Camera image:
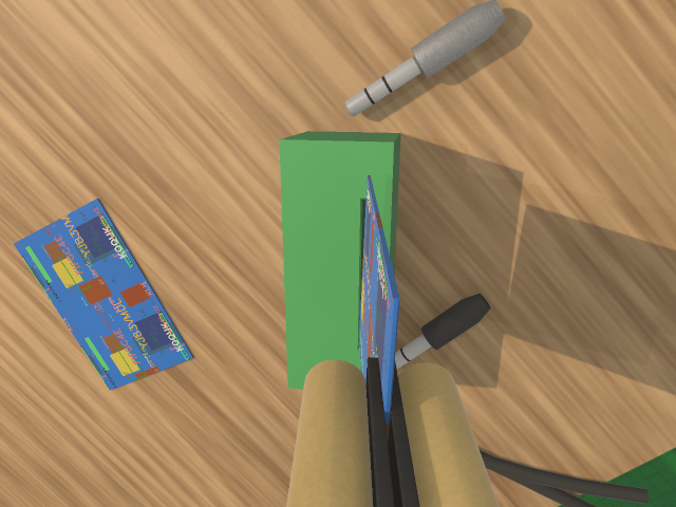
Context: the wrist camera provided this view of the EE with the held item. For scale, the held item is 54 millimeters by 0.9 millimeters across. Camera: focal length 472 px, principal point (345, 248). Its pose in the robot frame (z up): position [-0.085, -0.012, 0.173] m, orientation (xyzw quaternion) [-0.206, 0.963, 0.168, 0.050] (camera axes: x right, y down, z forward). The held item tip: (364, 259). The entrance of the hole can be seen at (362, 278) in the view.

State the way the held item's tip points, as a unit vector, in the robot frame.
[0.16, 0.04, -0.99]
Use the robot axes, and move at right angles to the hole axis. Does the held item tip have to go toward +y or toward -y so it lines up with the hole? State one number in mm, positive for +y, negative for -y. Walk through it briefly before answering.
Move to the right ≈ 1.6 mm, along [-1.00, -0.07, 0.00]
Move away from the viewer ≈ 9.4 mm, along [-0.07, 1.00, 0.00]
y: 1.6 × -0.07 + 9.4 × 1.0 = 9.3 mm
So: 9.3
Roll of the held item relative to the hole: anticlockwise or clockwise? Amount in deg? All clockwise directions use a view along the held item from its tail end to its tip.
2° clockwise
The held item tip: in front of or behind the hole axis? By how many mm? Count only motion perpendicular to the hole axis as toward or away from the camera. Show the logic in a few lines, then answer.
Tip at (364, 259), hole at (362, 278)
Gap along the axis ≈ 7.0 mm
Pushed straight in, it lands at (367, 252)
Its miss has a component of 26.0 px toward the viewer
Scale that way ≈ 2.77 px/mm
Offset = 26.0 / 2.77 = 9.4 mm
So: 9.4 mm in front
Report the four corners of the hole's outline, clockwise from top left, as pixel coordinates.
(361, 202), (366, 202), (362, 346), (359, 346)
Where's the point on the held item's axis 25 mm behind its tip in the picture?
(367, 291)
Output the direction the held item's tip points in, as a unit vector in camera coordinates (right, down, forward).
[0.01, -0.33, 0.94]
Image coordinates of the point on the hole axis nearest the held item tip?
(359, 286)
